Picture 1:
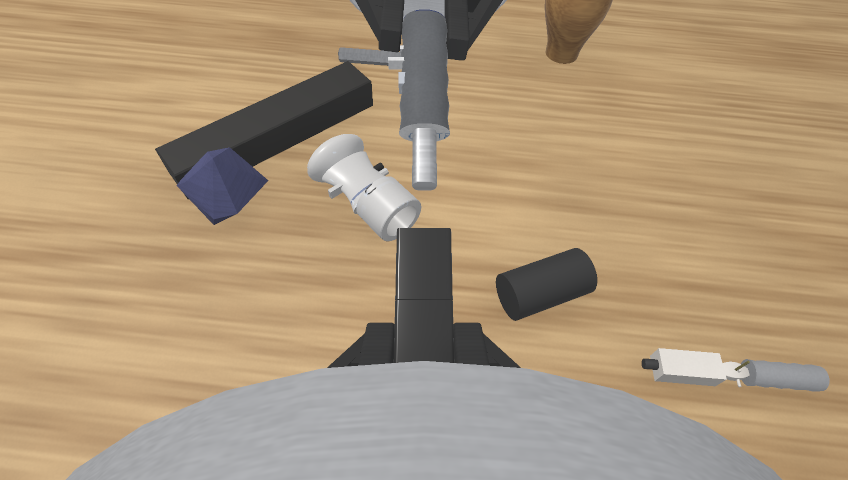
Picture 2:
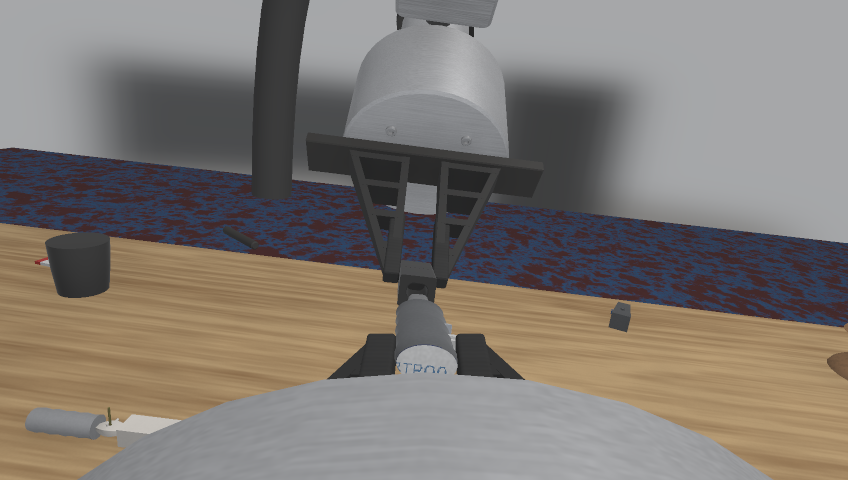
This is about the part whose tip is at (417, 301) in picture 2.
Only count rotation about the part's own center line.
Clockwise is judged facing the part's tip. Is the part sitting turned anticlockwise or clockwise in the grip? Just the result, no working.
Anticlockwise
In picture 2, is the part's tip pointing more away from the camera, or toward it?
Away
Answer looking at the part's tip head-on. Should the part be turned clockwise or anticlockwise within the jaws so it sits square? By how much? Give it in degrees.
Clockwise, 7°
